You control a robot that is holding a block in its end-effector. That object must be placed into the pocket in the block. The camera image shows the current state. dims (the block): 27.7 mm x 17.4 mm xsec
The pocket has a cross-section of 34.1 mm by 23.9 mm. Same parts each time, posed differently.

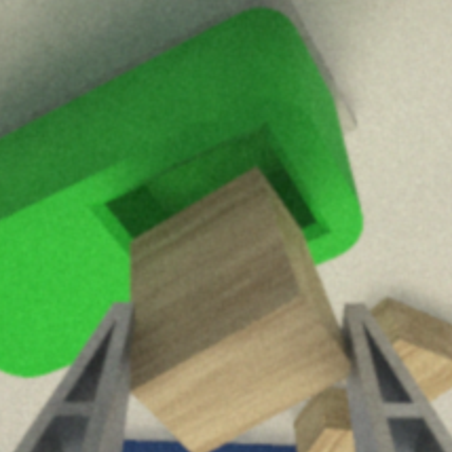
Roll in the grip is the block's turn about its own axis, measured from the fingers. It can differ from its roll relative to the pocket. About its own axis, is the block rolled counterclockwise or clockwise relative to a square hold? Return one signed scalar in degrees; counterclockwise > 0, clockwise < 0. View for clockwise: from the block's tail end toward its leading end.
31

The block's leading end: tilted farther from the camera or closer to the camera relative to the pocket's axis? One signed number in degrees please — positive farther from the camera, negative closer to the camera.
5

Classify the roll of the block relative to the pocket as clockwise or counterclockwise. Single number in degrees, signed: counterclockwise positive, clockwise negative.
2

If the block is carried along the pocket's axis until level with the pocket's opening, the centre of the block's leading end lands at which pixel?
[217, 227]

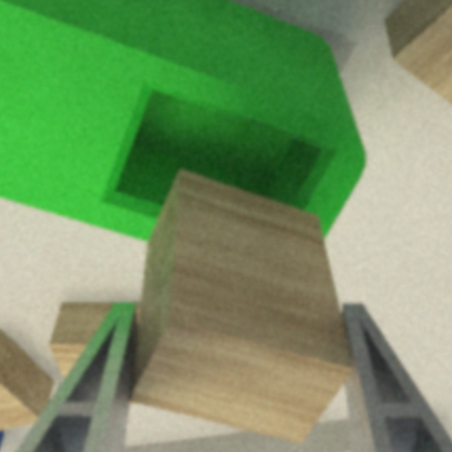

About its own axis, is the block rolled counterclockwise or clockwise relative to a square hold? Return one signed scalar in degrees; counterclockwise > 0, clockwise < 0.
-23

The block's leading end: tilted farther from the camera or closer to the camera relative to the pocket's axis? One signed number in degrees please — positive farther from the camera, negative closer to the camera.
1

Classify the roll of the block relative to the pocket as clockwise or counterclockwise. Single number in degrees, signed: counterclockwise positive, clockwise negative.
-1

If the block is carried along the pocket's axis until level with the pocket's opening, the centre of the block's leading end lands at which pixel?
[232, 206]

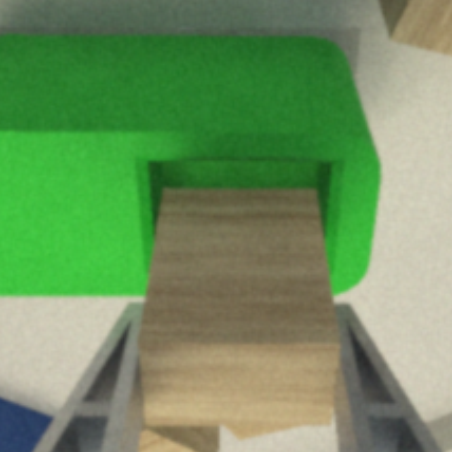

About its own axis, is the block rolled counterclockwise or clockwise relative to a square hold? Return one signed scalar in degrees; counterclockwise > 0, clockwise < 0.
0

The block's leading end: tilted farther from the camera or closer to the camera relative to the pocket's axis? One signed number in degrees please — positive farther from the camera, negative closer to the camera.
0

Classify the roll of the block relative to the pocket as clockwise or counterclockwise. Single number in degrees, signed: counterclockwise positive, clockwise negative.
0

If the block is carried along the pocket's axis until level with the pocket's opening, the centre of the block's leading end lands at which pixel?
[239, 219]

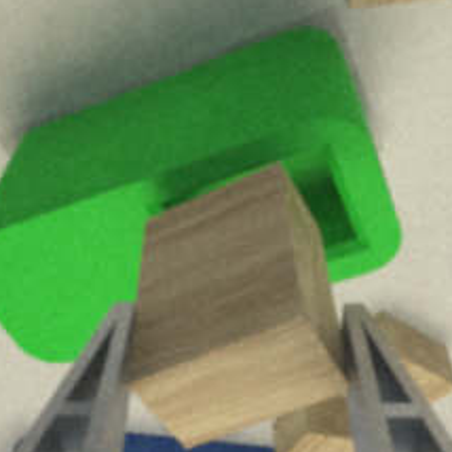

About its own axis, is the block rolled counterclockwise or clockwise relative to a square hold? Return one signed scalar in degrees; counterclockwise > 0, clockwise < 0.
27

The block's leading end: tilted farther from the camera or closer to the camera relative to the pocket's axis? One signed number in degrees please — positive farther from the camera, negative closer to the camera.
-1

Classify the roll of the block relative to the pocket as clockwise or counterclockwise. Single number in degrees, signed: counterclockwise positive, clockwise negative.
5

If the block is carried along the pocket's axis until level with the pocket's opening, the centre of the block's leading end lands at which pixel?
[233, 203]
